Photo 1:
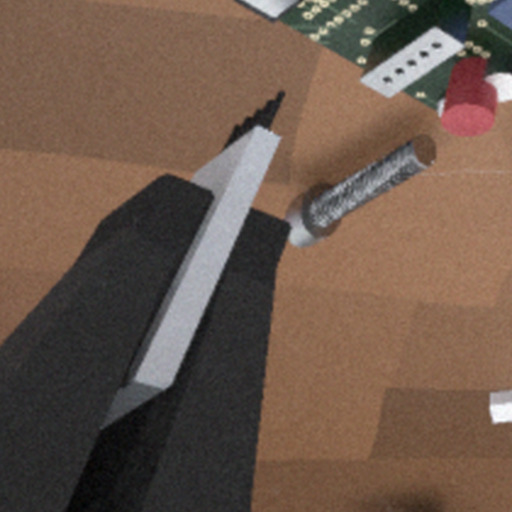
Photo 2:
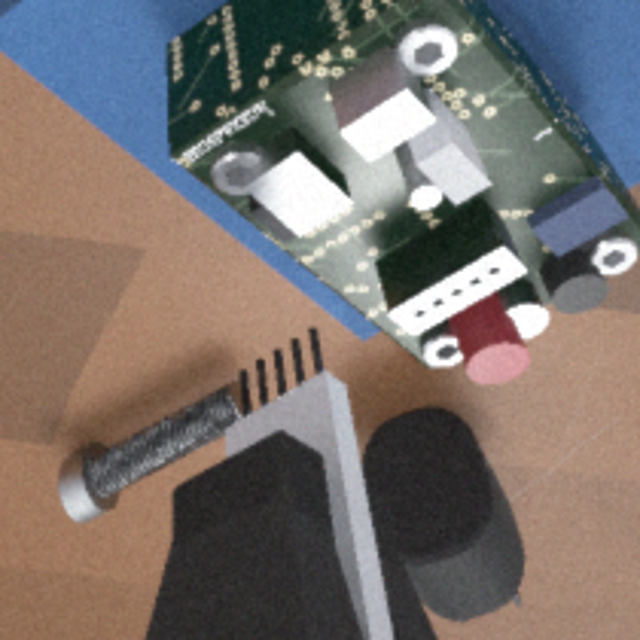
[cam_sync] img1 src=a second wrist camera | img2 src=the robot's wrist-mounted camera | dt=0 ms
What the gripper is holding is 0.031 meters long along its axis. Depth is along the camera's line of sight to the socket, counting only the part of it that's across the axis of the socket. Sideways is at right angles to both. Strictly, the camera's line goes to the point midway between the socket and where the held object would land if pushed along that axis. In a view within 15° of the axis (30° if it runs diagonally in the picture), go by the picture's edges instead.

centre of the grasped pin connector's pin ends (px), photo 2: (277, 351)
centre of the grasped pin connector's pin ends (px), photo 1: (259, 110)
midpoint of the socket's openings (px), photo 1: (411, 63)

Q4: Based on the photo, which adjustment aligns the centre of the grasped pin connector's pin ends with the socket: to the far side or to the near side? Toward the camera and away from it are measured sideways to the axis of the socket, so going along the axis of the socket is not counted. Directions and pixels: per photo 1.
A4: near side

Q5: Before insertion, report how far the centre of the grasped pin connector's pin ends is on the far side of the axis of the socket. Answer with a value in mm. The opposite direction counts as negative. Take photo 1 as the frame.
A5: +12.9
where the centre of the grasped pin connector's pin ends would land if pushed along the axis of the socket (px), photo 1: (266, 95)
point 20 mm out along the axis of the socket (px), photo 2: (525, 482)
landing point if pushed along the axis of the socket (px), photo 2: (275, 333)

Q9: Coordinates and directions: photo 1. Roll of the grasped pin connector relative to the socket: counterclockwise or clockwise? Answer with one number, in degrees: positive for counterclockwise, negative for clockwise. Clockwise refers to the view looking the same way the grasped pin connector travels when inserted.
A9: +2.1
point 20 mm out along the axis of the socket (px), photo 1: (367, 215)
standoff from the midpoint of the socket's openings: 2.2 mm
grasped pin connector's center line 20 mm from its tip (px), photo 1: (177, 277)

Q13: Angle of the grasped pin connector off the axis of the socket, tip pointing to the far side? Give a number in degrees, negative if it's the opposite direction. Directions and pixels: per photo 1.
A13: -0.7
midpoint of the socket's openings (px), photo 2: (456, 292)

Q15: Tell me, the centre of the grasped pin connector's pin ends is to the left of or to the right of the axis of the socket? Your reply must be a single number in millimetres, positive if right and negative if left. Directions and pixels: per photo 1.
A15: -16.9

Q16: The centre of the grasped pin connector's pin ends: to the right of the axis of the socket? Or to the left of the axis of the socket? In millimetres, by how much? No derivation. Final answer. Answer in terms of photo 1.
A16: left, 16.9 mm
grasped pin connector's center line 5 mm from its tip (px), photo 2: (283, 395)
